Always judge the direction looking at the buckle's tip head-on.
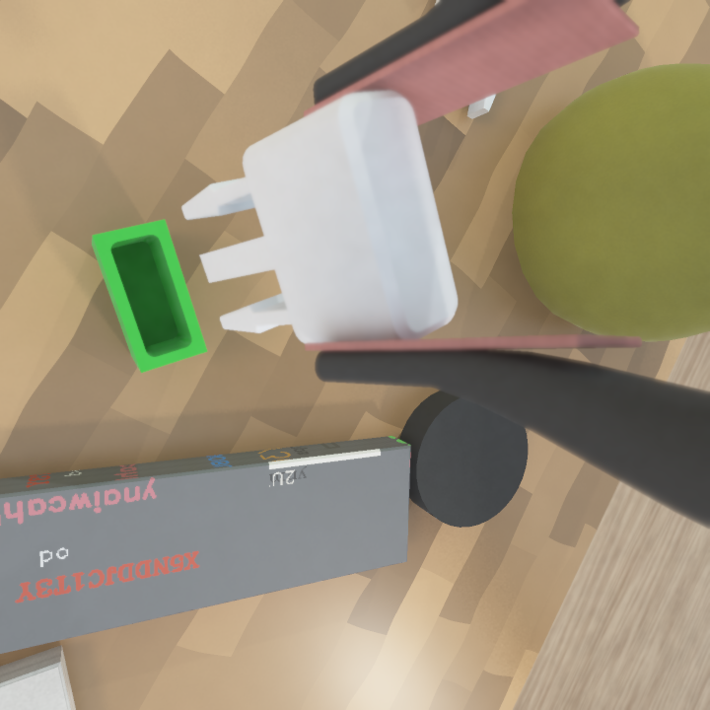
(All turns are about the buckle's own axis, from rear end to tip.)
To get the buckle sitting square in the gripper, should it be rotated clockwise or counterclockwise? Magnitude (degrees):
Counterclockwise, 21°
